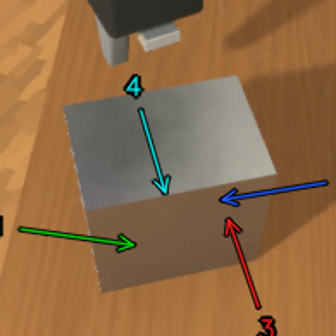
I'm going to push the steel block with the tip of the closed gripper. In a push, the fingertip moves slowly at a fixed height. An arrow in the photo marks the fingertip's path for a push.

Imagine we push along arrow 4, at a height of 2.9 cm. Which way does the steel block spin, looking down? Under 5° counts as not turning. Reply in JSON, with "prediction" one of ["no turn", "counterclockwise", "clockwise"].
{"prediction": "no turn"}
